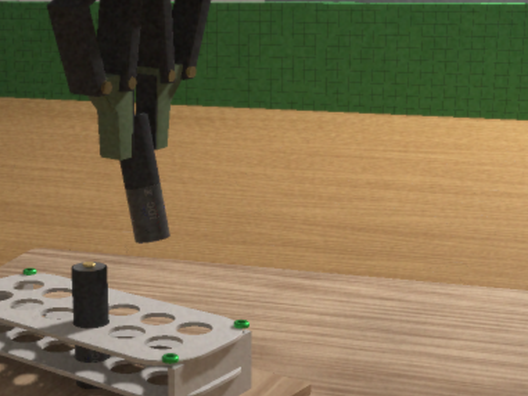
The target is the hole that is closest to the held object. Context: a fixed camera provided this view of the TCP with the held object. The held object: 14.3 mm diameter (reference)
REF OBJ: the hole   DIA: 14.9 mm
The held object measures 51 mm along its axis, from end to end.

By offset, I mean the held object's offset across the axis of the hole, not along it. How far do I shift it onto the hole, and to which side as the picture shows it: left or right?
1.1 mm to the right

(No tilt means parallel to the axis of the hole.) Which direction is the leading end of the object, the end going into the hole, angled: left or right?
right

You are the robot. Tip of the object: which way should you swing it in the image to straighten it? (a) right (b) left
b

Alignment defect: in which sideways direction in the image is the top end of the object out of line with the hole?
Left

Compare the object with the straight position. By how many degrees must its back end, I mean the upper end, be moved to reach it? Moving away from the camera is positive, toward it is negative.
-7.6°

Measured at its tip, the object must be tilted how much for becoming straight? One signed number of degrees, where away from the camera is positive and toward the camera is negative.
+7.6°

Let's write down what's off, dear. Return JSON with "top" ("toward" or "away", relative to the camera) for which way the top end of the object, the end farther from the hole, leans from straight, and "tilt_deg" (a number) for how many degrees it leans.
{"top": "away", "tilt_deg": 7.6}
